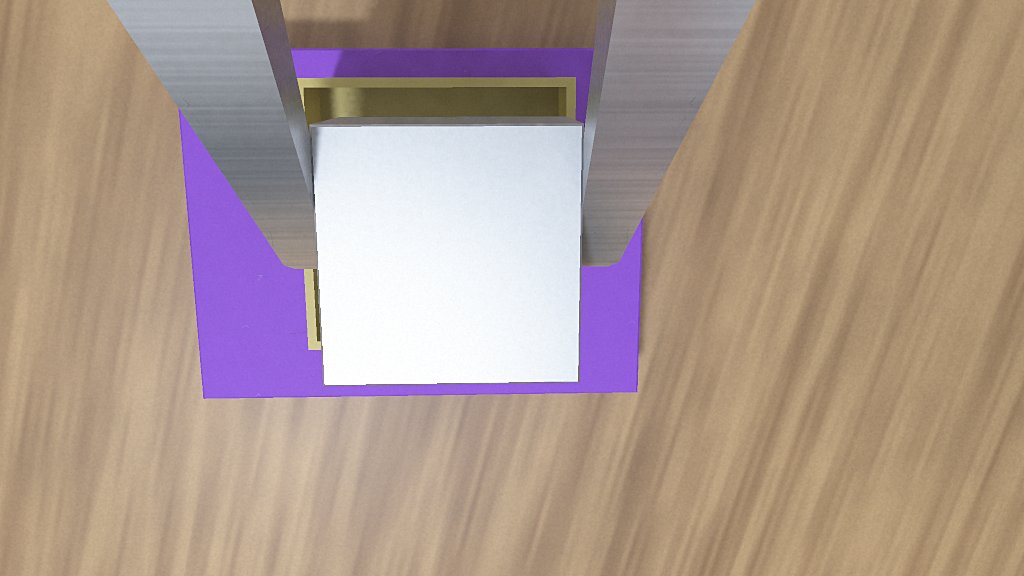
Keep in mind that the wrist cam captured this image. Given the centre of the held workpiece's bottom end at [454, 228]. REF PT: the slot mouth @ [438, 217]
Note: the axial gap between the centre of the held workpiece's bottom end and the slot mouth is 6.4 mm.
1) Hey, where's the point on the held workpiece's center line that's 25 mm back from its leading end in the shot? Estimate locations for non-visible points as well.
[449, 258]
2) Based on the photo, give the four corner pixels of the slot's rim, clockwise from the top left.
[303, 87], [566, 86], [563, 338], [317, 341]
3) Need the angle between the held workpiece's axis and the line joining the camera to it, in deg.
9°
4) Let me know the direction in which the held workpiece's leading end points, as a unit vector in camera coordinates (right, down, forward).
[-0.04, -0.23, 0.97]
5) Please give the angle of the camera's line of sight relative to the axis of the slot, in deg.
9°
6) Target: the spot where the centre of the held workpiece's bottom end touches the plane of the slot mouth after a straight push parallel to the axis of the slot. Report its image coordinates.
[455, 222]
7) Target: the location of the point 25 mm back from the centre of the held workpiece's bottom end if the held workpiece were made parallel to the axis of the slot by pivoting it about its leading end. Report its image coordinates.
[449, 258]
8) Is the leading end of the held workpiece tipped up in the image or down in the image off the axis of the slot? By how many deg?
0°
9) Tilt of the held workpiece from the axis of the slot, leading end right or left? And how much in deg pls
0°
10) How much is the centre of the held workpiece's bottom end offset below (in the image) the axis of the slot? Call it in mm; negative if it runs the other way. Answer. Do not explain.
0.8
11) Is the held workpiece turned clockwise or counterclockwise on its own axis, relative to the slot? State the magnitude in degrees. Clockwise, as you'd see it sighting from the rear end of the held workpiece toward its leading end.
0°
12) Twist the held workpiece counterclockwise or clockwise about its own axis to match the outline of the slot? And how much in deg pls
0°
